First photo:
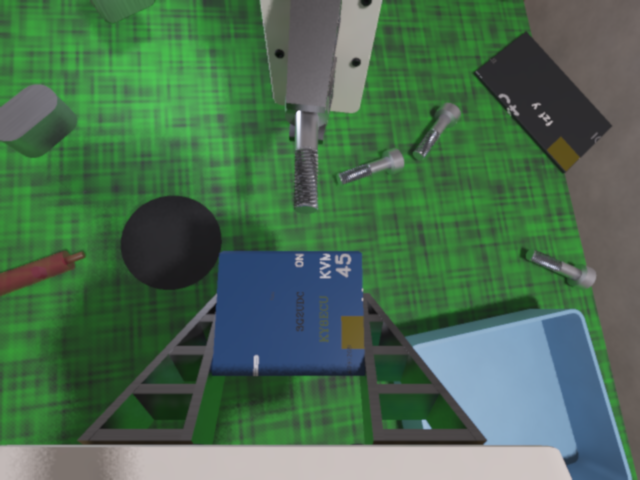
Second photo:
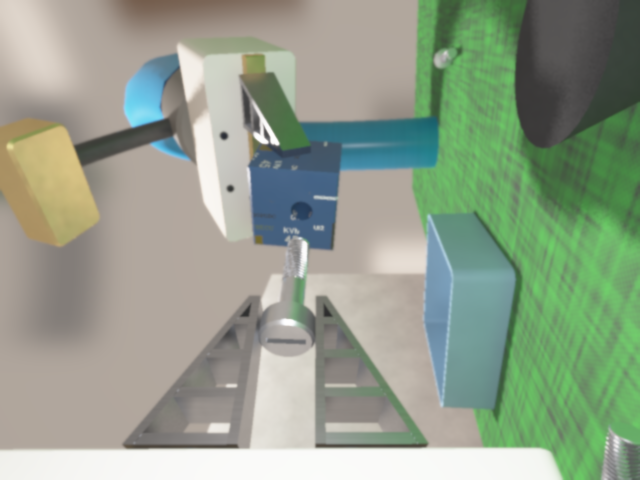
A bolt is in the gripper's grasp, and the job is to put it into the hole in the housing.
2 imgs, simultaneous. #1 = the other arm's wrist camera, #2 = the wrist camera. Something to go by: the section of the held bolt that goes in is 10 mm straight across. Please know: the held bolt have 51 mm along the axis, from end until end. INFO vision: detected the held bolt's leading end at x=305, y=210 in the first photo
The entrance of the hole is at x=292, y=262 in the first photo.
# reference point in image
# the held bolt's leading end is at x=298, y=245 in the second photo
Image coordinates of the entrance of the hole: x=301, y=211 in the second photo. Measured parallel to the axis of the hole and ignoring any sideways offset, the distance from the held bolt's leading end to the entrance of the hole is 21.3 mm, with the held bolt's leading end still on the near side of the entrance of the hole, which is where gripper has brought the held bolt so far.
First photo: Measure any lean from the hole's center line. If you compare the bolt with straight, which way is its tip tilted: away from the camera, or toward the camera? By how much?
Toward the camera, 3 degrees

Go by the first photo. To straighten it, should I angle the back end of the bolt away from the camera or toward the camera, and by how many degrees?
Toward the camera, 3 degrees

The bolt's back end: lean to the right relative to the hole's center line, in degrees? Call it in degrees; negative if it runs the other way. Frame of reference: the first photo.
0

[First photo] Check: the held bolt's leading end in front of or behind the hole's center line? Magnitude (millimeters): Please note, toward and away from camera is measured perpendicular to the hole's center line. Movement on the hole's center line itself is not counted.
Behind, 1.1 mm
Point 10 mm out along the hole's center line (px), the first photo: x=293, y=236
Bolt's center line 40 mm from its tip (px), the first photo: x=306, y=121
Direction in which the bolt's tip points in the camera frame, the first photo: [0.00, 0.97, -0.26]
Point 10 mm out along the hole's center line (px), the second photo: x=299, y=222
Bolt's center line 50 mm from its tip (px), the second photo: x=286, y=337
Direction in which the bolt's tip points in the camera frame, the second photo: [0.03, -0.60, 0.80]
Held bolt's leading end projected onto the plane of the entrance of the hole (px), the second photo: x=304, y=219
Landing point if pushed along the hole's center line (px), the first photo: x=305, y=263
